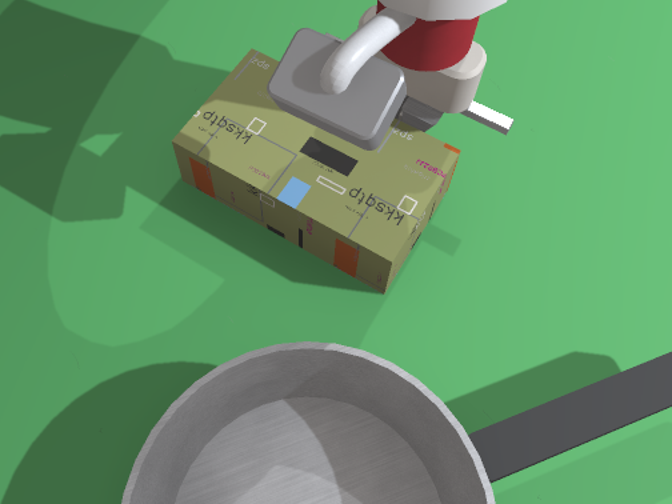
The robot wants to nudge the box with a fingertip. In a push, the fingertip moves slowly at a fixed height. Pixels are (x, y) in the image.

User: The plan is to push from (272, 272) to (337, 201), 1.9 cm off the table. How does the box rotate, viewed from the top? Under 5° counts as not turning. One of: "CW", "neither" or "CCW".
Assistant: CCW
